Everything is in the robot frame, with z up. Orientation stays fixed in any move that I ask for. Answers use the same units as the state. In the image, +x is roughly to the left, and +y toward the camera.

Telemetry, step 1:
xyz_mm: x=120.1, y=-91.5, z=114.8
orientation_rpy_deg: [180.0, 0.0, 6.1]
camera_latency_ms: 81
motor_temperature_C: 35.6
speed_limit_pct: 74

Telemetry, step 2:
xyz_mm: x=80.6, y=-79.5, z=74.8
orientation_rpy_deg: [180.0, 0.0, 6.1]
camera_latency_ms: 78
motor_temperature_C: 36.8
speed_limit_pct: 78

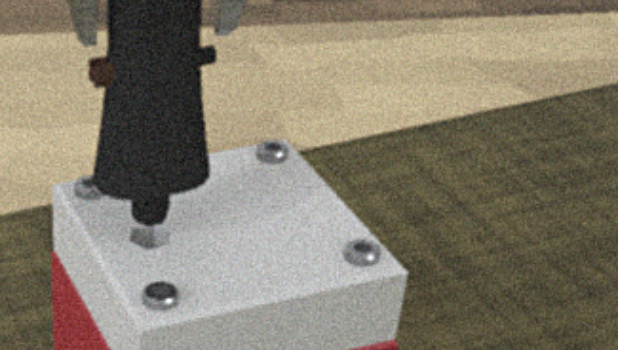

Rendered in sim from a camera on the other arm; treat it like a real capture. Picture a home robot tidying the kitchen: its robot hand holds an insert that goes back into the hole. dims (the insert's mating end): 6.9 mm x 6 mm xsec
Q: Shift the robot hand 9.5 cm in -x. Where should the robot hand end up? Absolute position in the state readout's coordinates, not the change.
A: x=-14.4, y=-79.5, z=74.8
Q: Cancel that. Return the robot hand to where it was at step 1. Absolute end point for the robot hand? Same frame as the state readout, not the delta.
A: x=120.1, y=-91.5, z=114.8
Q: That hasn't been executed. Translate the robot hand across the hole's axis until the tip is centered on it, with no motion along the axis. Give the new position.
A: x=80.4, y=-79.3, z=74.8
